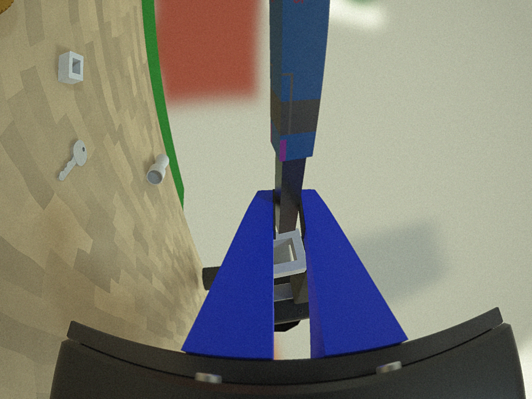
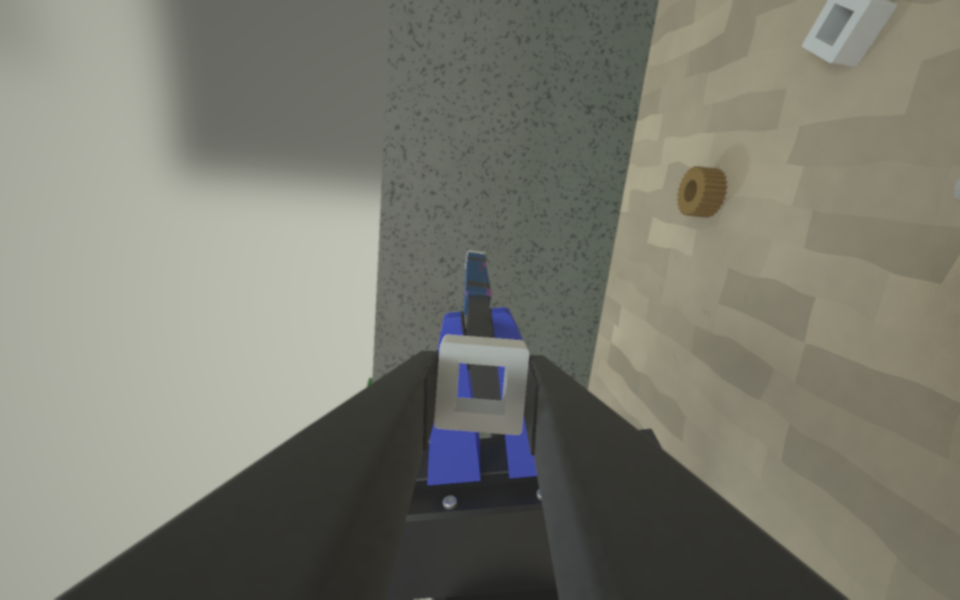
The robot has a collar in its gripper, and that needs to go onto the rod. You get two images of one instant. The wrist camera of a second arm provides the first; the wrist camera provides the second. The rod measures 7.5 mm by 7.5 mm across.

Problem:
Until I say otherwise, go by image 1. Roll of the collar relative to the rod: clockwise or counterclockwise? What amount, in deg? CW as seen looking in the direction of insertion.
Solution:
3° counterclockwise

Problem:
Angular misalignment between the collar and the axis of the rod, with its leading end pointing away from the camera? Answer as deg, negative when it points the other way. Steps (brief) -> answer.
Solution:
Leading end at [282, 250]
10 mm back along its center line: [281, 256]
If it were straight, that would be at [281, 259]
The difference has a component of 2.7 px farther from the camera
At about 1.66 px/mm, that's 2.7 / 1.66 = 1.6 mm
Its rear end leans asin(1.6 / 10) = 9° that way, so its leading end points closer to the camera
So: -9

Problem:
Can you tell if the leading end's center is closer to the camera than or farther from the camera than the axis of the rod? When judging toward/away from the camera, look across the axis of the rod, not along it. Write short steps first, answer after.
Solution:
Leading end at [282, 250], rod at [284, 225]
Gap along the axis ≈ 18.9 mm
Pushed straight on, it lands at [284, 231]
Its miss has a component of 5.9 px closer to the camera
Scale that way ≈ 1.93 px/mm
Offset = 5.9 / 1.93 = 3.1 mm
So: Closer

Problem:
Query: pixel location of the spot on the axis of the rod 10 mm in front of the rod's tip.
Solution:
[283, 236]

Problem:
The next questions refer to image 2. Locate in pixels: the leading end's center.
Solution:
[481, 376]

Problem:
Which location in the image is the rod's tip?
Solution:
[478, 341]

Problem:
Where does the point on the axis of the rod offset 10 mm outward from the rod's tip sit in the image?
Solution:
[479, 353]

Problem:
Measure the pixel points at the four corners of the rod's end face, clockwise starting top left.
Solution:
[468, 328], [492, 331], [489, 354], [465, 351]

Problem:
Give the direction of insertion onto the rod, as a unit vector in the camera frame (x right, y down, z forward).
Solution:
[-0.02, -0.26, 0.96]

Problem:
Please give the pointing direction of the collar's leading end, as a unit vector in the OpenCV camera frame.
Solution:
[0.01, -0.10, 0.99]

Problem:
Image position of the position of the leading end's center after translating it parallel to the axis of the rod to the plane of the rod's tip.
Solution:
[480, 350]

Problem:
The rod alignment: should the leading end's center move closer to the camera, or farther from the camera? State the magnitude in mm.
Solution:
3.1 mm closer

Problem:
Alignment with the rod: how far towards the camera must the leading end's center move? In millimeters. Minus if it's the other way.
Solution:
3.1
